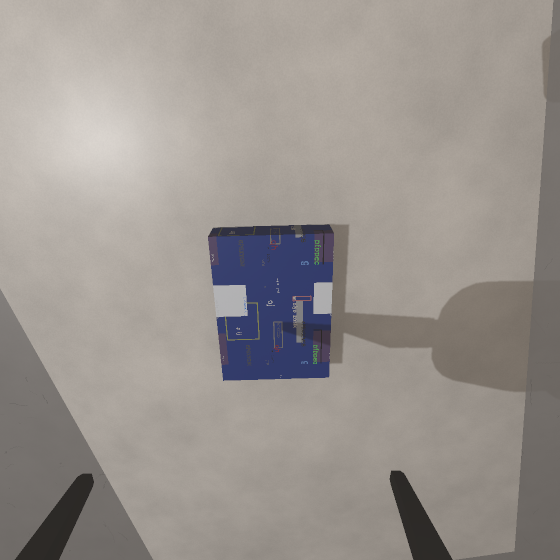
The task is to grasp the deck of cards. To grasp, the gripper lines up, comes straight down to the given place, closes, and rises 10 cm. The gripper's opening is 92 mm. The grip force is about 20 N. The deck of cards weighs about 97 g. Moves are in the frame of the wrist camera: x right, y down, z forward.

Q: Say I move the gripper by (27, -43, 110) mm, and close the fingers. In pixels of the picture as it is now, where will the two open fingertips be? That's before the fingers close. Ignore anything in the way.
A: (229, 309) and (380, 309)

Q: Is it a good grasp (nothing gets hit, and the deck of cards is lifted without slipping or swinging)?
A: No

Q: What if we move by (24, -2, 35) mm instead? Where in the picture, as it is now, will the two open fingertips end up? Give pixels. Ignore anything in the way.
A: (195, 425) and (422, 423)

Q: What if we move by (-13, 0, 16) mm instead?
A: (79, 453) and (341, 451)

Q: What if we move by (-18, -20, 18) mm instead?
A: (68, 394) and (325, 392)

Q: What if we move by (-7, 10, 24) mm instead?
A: (108, 468) and (353, 466)
